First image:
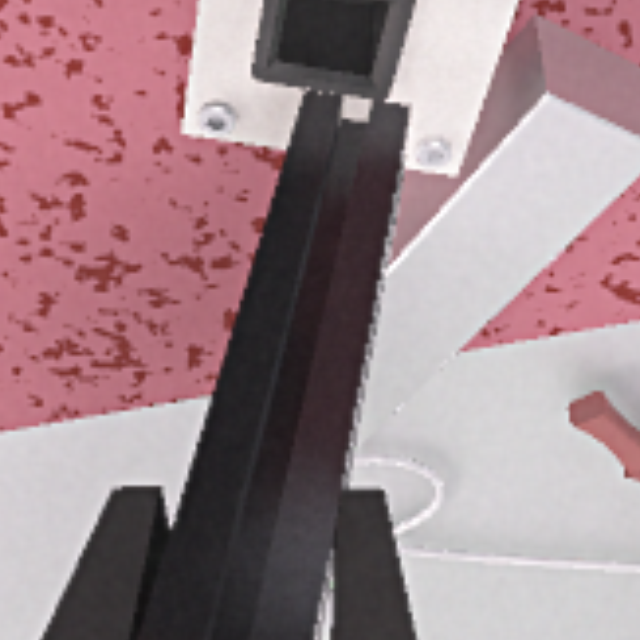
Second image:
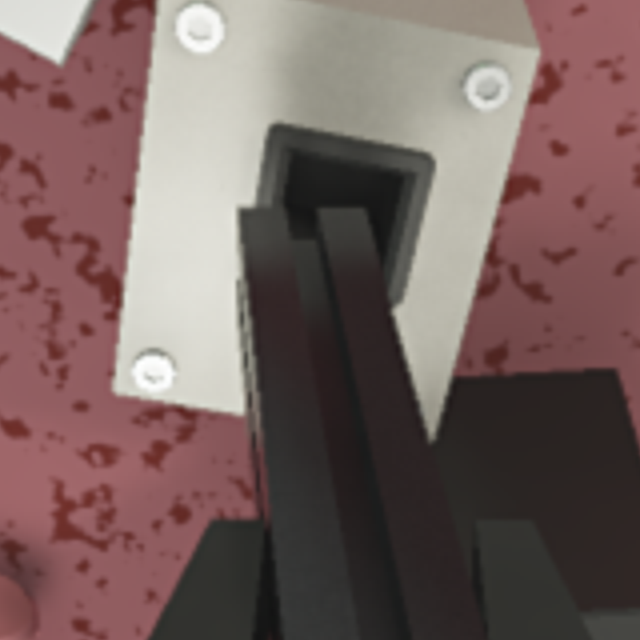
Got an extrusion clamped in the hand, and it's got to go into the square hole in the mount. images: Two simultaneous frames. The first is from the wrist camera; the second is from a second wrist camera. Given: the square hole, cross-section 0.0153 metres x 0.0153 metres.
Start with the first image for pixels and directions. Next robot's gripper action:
Tilt the extrusion's rear end 7° right, pivoting on its tip. Roll it 8° clockwise, as seen from its rear end. Shift the extrusion 4.4 mm left and 2.7 mm closer to the camera. Then slide it straight in.
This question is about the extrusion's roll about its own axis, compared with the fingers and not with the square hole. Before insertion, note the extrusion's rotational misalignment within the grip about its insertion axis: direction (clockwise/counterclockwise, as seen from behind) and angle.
Clockwise, 4°
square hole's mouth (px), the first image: [331, 37]
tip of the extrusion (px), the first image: [355, 137]
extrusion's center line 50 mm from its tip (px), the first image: [280, 455]
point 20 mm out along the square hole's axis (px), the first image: [324, 128]
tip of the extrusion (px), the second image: [298, 263]
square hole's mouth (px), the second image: [337, 221]
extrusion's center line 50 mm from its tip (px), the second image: [345, 521]
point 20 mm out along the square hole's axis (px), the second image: [333, 291]
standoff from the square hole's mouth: 18.7 mm
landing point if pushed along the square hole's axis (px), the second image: [305, 200]
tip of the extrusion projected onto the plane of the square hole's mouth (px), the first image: [359, 53]
